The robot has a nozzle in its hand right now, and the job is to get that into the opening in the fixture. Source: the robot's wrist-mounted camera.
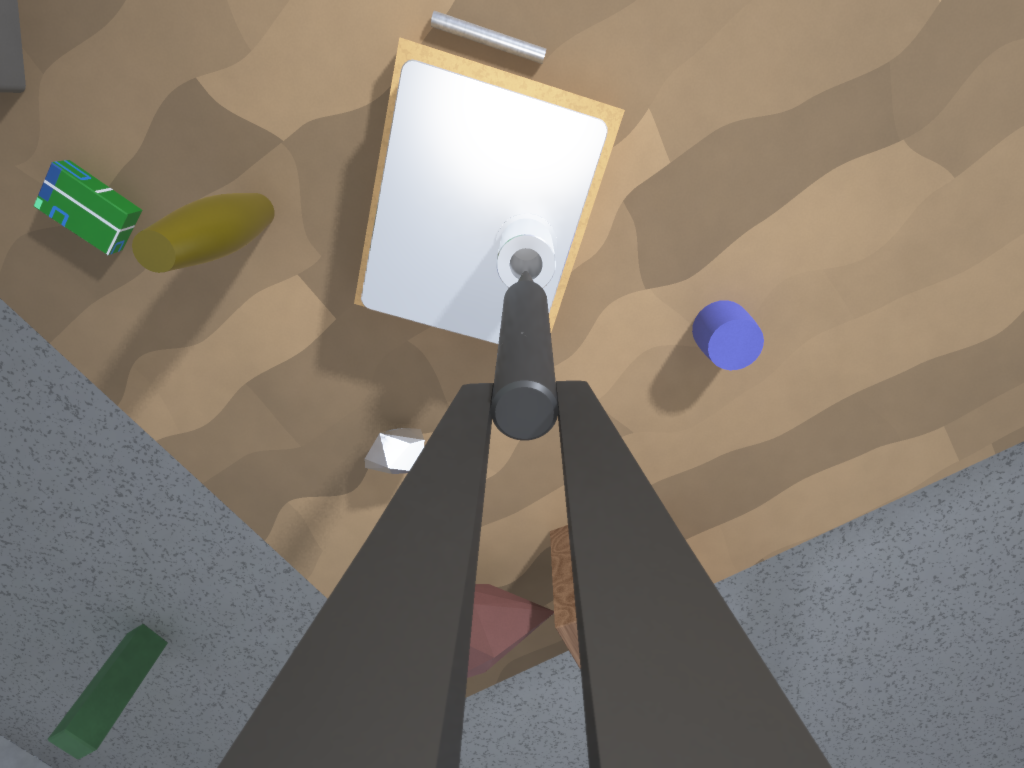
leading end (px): (525, 273)
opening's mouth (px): (526, 264)
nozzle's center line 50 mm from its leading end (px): (525, 316)
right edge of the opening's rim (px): (542, 264)
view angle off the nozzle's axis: 15 degrees
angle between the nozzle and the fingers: 0 degrees
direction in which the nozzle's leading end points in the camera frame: [0.02, -0.44, 0.90]
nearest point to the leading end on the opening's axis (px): (526, 271)
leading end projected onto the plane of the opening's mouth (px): (525, 267)
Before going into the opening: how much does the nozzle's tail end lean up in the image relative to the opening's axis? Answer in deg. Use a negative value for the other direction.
0
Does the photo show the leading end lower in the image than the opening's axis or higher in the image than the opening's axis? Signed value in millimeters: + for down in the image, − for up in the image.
1
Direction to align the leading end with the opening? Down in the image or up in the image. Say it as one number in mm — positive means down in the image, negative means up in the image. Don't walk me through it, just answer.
-1
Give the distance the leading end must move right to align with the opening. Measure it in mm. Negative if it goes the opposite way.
0
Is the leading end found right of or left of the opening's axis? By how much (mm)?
0 mm
